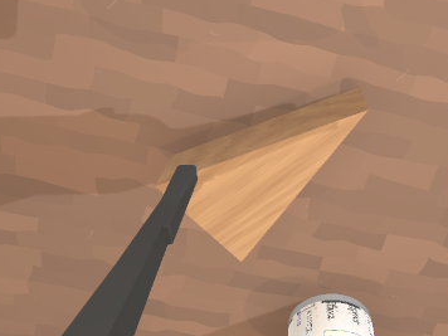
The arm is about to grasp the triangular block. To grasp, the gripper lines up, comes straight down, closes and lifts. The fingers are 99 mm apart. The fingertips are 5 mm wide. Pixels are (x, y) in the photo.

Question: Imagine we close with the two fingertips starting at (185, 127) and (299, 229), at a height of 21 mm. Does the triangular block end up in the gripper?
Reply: Yes.
